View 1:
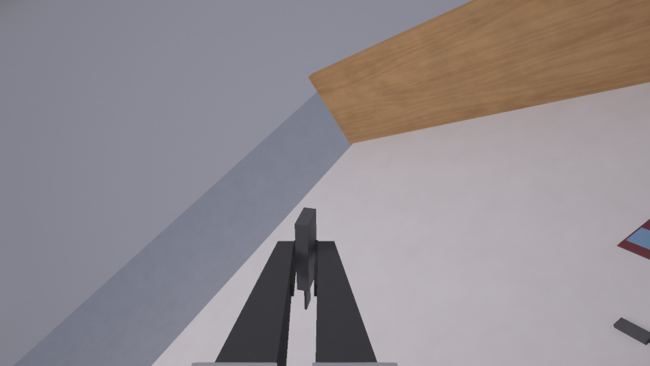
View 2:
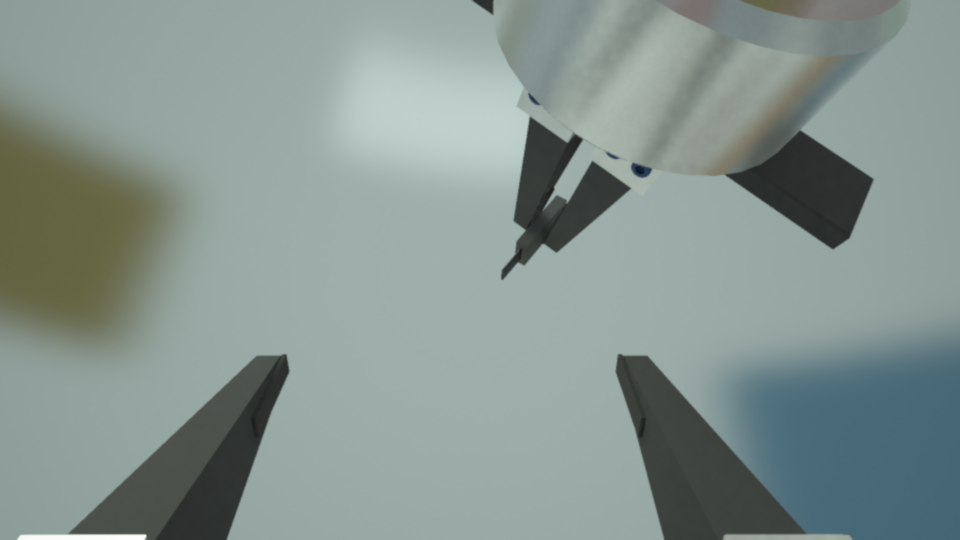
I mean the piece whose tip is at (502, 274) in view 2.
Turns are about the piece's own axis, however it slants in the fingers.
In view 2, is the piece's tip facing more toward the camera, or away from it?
Toward
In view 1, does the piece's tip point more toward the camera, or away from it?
Away
